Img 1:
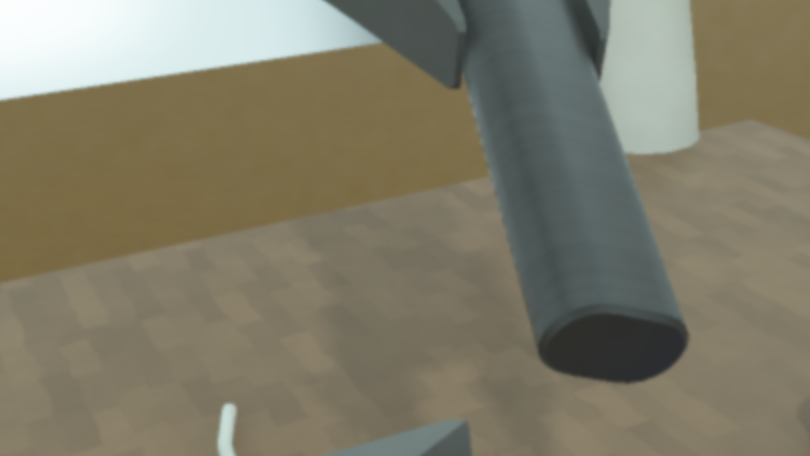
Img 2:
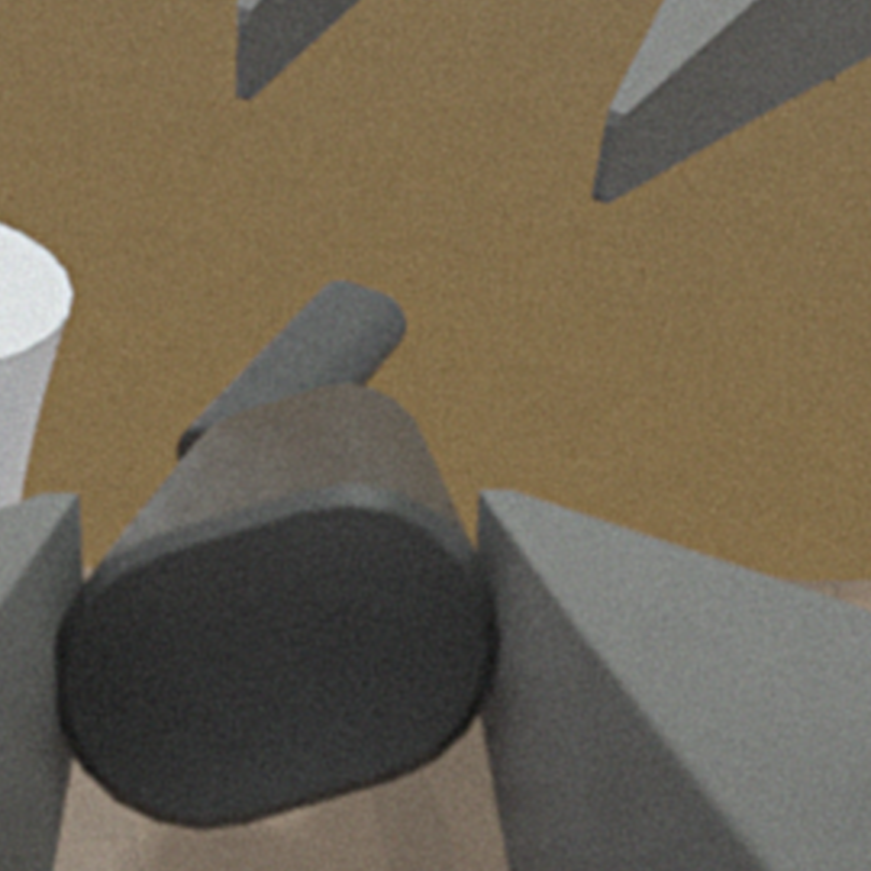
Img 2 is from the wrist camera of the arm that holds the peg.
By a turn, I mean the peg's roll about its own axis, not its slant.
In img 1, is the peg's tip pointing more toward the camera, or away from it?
toward
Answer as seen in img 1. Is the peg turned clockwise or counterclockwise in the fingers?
clockwise
